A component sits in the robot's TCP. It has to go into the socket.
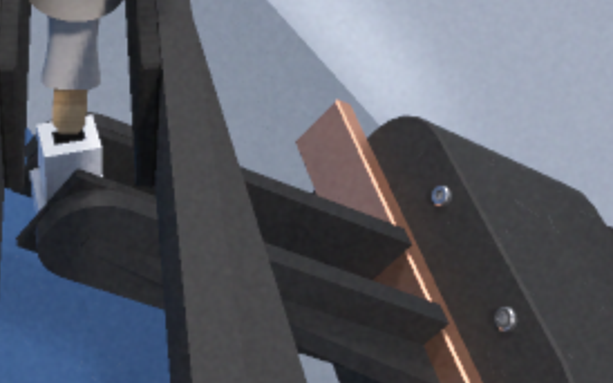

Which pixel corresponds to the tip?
(68, 130)

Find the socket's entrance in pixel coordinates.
(68, 135)

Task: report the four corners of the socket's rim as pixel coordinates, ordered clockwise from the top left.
(51, 132), (82, 126), (86, 139), (54, 144)

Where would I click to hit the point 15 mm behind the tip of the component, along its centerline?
(71, 63)

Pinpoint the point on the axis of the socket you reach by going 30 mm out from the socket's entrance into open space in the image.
(66, 19)

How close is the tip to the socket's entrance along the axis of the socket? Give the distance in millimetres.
25.7 mm

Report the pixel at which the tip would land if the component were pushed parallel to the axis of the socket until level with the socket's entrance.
(70, 229)

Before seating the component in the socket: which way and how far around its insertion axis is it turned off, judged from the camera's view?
clockwise 12°

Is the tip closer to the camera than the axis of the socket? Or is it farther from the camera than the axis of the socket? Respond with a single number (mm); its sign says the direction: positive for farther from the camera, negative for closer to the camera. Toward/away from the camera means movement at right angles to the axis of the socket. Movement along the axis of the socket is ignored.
-20.9

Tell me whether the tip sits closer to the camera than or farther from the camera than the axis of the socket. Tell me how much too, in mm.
20.9 mm closer

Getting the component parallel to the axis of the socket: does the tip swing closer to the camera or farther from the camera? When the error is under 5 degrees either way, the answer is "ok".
ok

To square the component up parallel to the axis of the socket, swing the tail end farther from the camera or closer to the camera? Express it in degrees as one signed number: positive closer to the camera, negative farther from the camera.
1

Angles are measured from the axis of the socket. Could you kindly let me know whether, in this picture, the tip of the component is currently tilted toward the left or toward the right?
The tip is tilted toward the left.

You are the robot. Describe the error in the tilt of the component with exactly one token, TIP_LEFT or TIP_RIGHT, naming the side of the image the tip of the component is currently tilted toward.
TIP_LEFT
